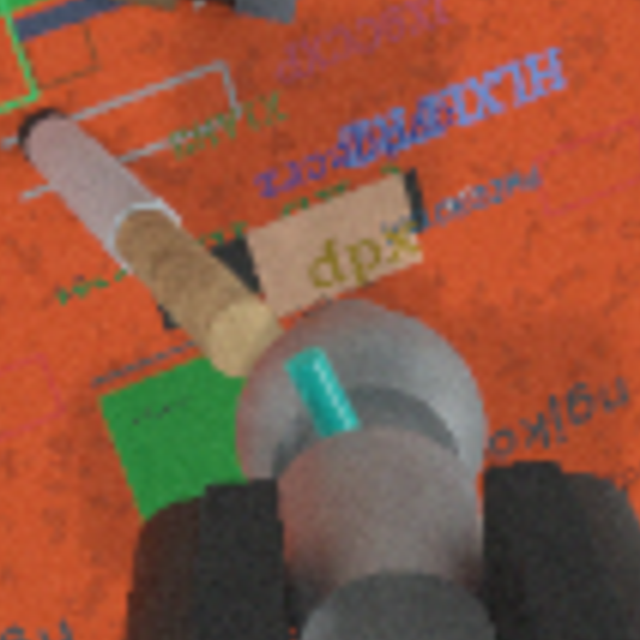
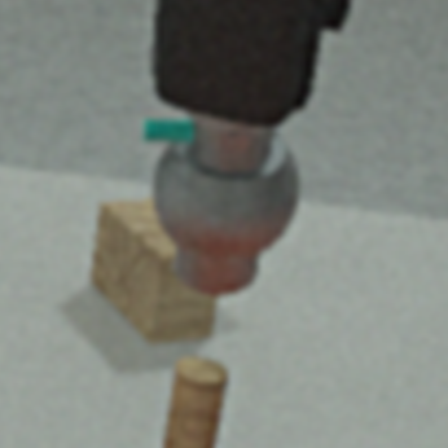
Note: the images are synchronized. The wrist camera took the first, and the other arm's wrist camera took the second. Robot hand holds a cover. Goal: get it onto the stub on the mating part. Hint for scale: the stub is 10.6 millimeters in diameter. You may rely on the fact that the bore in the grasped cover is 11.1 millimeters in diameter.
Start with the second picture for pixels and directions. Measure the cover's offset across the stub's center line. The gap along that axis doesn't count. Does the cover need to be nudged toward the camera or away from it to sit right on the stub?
Toward it
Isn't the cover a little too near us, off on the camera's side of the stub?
No
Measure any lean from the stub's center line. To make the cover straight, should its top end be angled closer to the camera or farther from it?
It should be angled farther from the camera.
